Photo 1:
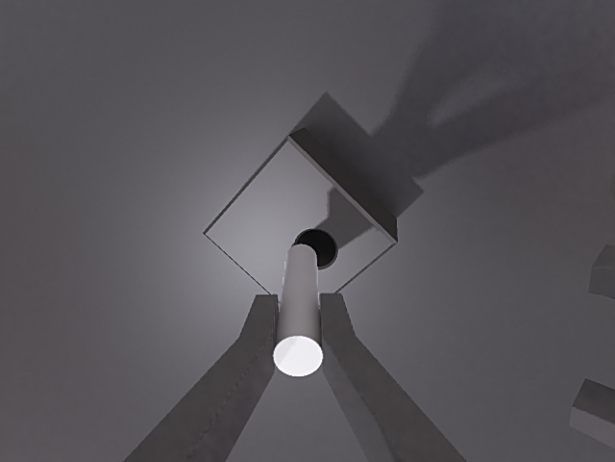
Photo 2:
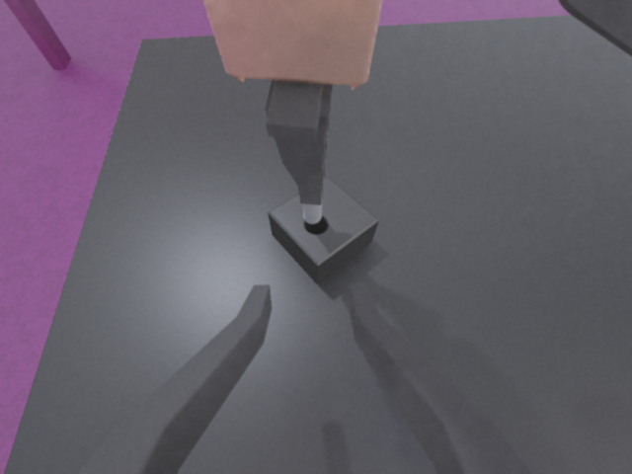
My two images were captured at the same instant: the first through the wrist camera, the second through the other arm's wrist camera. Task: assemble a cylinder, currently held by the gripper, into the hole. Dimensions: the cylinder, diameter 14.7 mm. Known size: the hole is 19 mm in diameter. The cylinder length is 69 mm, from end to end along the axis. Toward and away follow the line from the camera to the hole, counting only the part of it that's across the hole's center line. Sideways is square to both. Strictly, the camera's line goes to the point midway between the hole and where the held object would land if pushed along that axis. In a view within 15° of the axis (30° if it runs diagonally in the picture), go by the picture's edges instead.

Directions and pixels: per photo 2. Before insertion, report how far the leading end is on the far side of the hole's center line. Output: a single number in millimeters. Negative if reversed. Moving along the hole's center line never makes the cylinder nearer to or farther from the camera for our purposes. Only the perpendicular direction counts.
+7
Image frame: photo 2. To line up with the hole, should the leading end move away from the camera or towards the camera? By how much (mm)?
7 mm towards
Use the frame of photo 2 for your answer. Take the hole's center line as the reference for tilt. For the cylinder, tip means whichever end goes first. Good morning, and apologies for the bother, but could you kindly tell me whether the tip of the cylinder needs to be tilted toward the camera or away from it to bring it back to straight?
Toward
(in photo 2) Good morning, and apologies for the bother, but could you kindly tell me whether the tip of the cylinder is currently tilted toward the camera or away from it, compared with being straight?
Away
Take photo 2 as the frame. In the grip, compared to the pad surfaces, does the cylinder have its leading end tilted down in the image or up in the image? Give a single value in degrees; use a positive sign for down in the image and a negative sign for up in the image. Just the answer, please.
0
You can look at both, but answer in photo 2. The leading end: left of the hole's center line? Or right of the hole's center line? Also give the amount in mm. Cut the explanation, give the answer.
3 mm left
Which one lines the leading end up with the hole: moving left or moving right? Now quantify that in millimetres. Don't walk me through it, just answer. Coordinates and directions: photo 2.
3 mm right
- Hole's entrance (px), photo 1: (315, 249)
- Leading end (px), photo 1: (301, 258)
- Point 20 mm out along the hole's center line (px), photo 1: (307, 268)
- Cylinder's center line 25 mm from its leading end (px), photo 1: (300, 284)
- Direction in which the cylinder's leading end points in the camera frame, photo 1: [0.00, -0.36, 0.93]
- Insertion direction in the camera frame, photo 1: [0.20, -0.35, 0.92]
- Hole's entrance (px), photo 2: (316, 224)
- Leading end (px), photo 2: (312, 215)
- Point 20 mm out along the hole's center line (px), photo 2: (316, 208)
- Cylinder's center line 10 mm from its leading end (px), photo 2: (312, 210)
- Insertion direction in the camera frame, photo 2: [-0.02, 0.55, 0.83]
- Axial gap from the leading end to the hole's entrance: 3 mm
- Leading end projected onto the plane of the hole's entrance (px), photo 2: (312, 217)
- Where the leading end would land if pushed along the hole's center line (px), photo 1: (302, 256)
